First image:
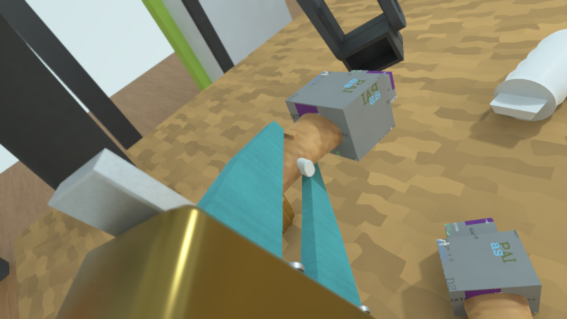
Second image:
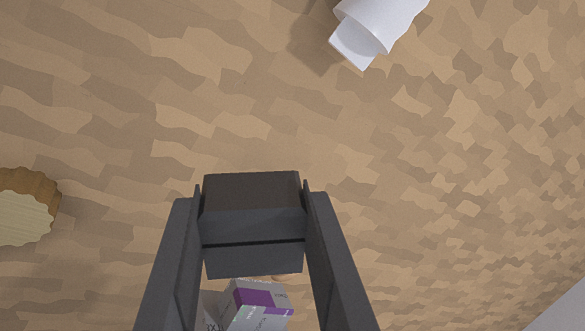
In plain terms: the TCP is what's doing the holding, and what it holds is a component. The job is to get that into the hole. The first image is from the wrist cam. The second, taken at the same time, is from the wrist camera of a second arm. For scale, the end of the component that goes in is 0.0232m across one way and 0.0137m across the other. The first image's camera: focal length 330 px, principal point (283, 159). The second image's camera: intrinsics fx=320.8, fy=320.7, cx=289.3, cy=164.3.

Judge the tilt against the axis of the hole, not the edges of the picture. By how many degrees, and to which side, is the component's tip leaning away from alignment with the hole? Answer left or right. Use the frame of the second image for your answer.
28 degrees, right

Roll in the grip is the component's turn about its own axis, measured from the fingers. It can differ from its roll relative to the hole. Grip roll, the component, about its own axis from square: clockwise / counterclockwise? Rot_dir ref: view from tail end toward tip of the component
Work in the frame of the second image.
clockwise

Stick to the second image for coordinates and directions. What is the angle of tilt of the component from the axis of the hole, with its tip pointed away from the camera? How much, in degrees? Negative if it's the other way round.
18

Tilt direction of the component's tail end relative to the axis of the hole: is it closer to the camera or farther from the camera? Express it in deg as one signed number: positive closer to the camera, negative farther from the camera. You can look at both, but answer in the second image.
18

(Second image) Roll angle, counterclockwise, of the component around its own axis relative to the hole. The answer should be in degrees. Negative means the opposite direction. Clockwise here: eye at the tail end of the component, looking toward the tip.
-13
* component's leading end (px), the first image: (374, 82)
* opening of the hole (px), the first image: (371, 58)
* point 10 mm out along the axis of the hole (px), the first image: (370, 68)
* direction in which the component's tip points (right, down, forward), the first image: [0.70, -0.60, 0.40]
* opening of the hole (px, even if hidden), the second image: (254, 250)
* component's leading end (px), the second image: (264, 293)
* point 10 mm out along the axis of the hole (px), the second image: (255, 269)
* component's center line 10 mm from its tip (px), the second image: (252, 312)
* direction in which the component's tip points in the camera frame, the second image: [0.48, -0.84, -0.24]
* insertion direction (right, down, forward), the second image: [0.04, -0.80, -0.60]
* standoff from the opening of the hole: 24.9 mm
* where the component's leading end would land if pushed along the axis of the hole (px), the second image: (263, 250)
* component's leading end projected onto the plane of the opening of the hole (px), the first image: (375, 56)

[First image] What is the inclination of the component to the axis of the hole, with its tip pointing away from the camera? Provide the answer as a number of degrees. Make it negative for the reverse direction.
-1

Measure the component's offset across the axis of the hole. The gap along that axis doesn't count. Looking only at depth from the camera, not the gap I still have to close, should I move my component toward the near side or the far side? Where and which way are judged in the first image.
Toward the far side.
